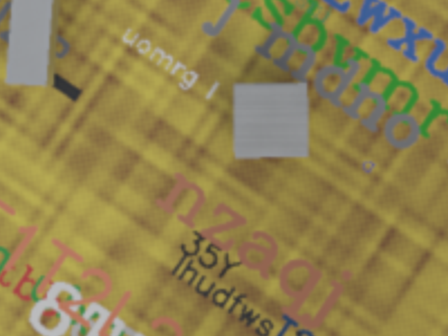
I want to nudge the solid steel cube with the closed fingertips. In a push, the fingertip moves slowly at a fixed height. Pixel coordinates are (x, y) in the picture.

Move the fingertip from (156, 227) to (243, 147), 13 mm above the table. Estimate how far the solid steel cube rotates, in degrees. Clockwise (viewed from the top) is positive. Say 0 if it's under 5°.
0
